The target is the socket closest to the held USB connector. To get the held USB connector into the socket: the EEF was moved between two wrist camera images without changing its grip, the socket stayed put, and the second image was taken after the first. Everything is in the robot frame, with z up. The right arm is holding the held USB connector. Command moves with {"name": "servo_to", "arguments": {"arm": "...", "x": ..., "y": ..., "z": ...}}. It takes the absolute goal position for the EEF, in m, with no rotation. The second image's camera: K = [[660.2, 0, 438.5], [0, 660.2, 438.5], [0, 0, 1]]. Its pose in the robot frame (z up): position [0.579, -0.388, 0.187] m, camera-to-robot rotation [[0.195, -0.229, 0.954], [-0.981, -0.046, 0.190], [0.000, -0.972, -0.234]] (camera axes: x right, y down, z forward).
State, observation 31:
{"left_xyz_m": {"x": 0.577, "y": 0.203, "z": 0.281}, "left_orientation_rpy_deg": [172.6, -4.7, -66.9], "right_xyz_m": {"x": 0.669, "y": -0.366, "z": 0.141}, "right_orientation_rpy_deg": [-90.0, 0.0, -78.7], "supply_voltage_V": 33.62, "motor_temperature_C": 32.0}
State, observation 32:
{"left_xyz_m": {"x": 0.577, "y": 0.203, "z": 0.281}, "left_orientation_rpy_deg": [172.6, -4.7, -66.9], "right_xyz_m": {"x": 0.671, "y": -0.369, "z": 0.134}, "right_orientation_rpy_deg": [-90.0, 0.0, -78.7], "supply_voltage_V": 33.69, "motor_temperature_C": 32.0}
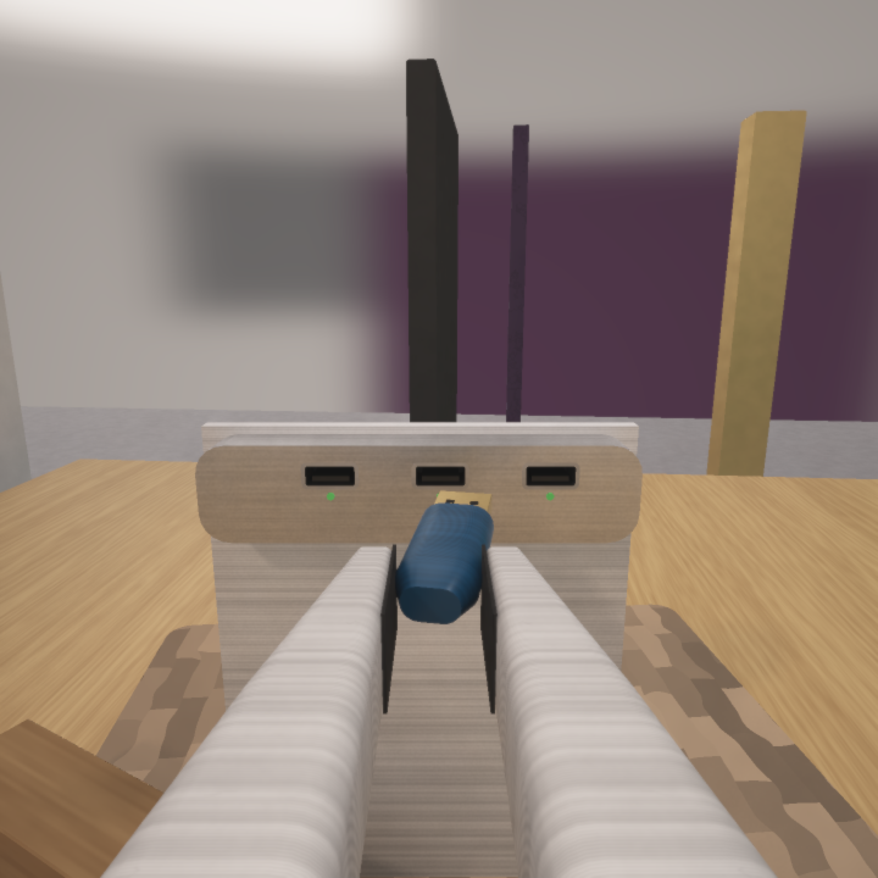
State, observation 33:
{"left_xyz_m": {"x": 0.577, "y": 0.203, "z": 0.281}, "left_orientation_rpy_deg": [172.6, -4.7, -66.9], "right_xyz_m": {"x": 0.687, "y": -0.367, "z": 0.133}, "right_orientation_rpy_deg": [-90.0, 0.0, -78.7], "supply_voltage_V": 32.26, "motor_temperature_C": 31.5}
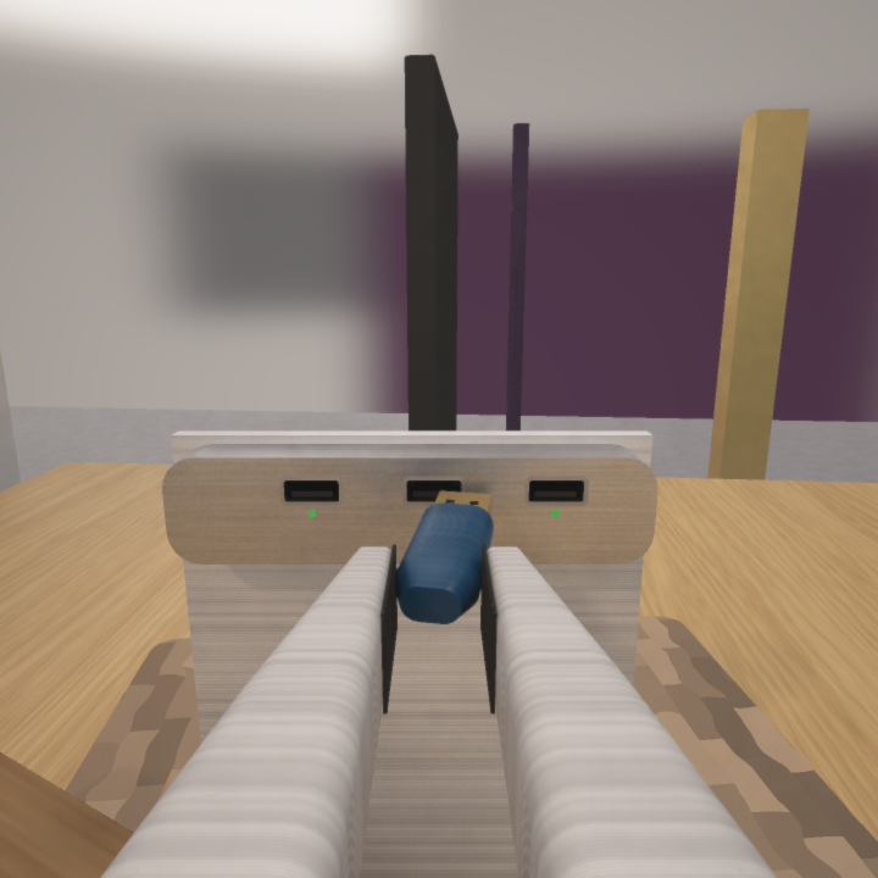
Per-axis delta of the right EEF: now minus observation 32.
{"x": 0.016, "y": 0.002, "z": -0.001}
